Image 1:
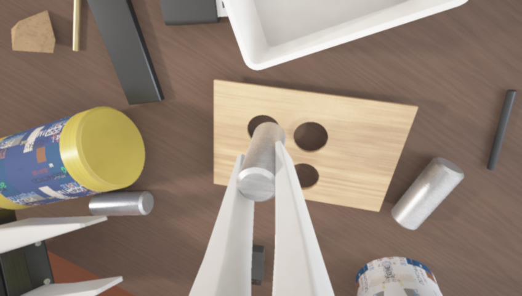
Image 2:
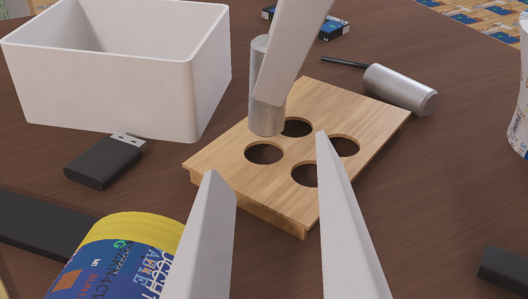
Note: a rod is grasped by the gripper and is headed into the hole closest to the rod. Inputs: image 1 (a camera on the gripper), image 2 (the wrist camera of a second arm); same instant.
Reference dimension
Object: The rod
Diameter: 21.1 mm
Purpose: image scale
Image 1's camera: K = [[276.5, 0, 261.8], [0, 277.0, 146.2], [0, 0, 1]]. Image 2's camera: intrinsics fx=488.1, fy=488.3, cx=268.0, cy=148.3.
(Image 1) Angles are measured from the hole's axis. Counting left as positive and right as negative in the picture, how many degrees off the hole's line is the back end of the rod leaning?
-1.7°

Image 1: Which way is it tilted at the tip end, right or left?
left

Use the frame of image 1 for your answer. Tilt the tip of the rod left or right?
Right

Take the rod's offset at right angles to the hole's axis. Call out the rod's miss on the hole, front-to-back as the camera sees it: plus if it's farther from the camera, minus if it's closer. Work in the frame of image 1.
-4.2 mm

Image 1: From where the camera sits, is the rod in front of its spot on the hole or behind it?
in front

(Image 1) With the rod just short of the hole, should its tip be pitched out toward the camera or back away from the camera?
Back away from the camera

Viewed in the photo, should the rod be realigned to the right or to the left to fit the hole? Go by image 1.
Left

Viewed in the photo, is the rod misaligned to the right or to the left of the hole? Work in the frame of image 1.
Right
